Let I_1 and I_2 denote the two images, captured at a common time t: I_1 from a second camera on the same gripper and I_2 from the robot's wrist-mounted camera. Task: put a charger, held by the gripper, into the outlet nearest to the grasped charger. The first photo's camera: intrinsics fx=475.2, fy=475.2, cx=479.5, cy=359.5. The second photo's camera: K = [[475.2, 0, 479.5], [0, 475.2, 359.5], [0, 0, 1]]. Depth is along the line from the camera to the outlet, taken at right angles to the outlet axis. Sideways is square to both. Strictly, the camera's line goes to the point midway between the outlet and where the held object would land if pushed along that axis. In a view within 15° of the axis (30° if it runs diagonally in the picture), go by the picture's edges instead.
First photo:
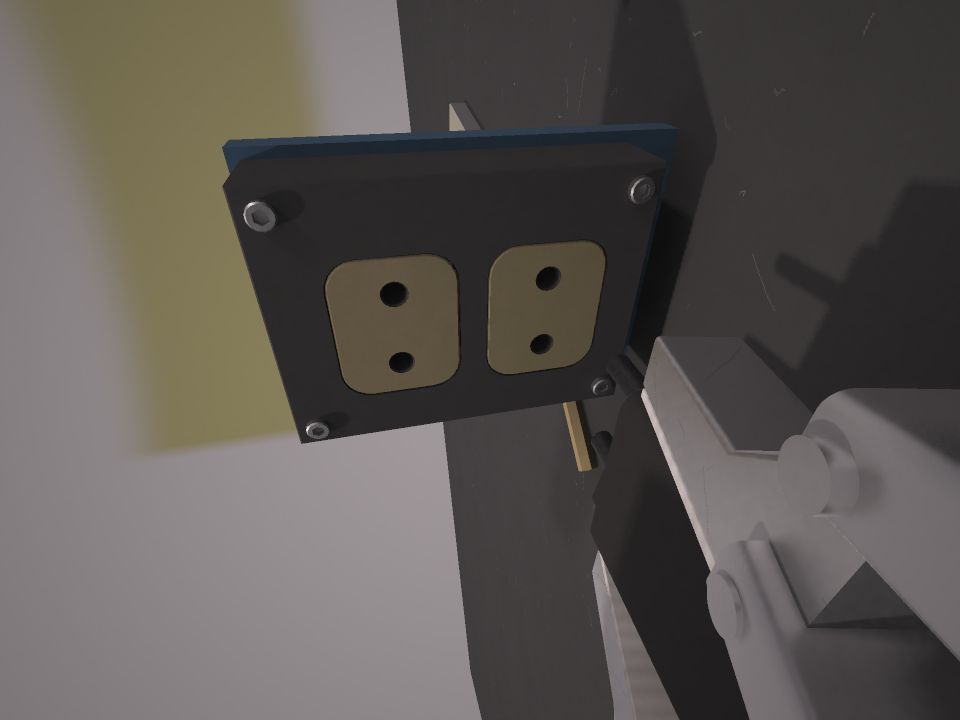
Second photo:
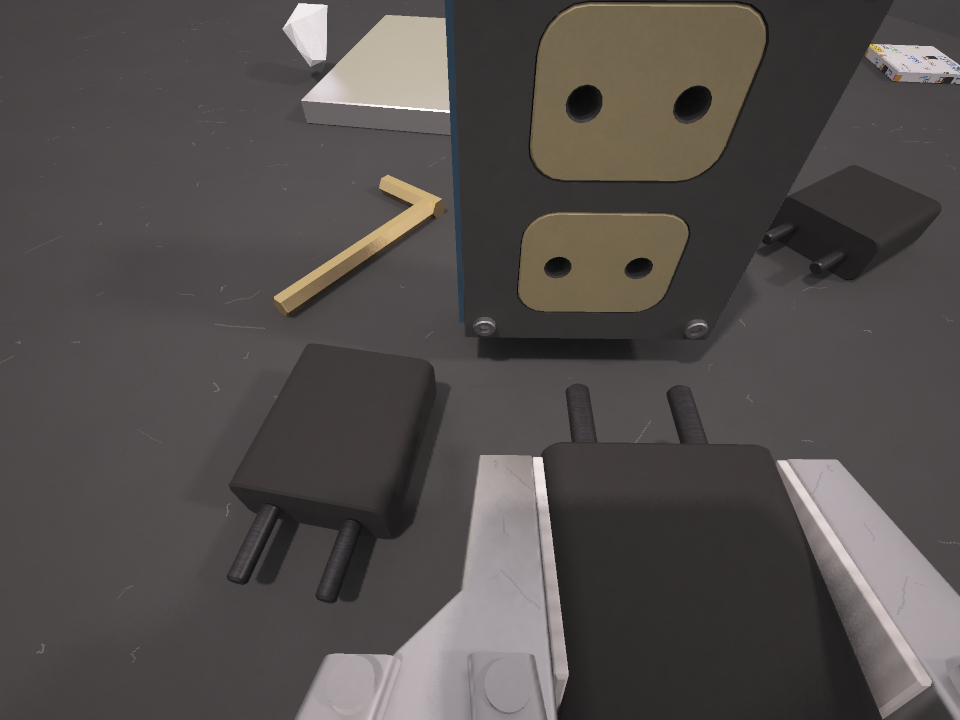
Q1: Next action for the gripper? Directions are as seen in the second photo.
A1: It's lined up and straight, so guide it straight in.

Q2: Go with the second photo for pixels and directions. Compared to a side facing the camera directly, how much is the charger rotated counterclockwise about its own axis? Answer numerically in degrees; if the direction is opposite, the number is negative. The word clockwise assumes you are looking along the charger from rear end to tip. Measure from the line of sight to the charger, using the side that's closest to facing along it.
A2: -20
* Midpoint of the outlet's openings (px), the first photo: x=545, y=313
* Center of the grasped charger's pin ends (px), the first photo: x=607, y=402
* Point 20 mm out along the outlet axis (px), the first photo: x=575, y=358
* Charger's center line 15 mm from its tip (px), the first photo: x=646, y=459
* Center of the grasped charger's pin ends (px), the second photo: x=627, y=389
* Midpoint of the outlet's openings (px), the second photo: x=598, y=268
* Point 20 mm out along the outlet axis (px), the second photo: x=611, y=330
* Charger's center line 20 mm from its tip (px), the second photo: x=649, y=489
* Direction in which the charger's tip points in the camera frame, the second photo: [0.02, -0.77, 0.64]
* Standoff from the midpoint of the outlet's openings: 35 mm
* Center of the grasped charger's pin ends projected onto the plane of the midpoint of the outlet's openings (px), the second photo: x=600, y=268
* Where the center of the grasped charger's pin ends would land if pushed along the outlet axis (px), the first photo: x=545, y=311

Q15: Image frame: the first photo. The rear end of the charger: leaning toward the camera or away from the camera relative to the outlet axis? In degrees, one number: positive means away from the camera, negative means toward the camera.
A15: 0
